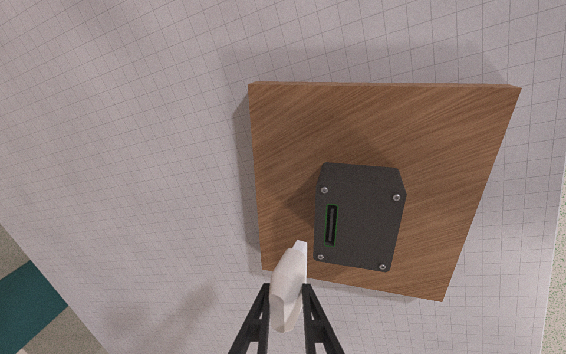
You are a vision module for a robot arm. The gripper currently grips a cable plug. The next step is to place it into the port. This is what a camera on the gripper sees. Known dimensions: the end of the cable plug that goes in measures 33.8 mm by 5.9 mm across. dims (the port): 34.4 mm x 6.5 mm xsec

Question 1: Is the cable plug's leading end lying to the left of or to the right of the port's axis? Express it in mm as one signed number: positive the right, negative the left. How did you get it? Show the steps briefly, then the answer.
Leading end at (301, 264), port at (330, 226)
Gap along the axis ≈ 42.1 mm
Pushed straight in, it lands at (312, 220)
Its miss has a component of 18.9 px to the left
Scale that way ≈ 1.48 px/mm
Offset = 18.9 / 1.48 = 12.8 mm
=> -12.8
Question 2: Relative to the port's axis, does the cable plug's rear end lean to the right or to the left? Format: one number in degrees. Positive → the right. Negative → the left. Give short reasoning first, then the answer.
Leading end at (301, 264)
30 mm back along its center line: (278, 310)
If it were straight, that would be at (289, 313)
The difference has a component of 11.2 px to the left
At about 2.22 px/mm, that's 11.2 / 2.22 = 5.0 mm
Its rear end leans asin(5.0 / 30) = 10° that way, so its leading end points to the right
=> -10
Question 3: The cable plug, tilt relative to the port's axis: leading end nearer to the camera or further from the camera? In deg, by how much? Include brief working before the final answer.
Leading end at (301, 264)
30 mm back along its center line: (278, 310)
If it were straight, that would be at (289, 313)
The difference has a component of 1.0 px further from the camera
At about 1.41 px/mm, that's 1.0 / 1.41 = 0.7 mm
Its rear end leans asin(0.7 / 30) = 1° that way, so its leading end points nearer to the camera
=> Nearer, 1 degree
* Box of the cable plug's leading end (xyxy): [296, 239, 307, 288]
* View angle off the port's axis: 37 degrees
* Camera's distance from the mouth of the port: 18.5 cm
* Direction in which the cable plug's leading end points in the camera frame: [0.40, -0.42, 0.81]
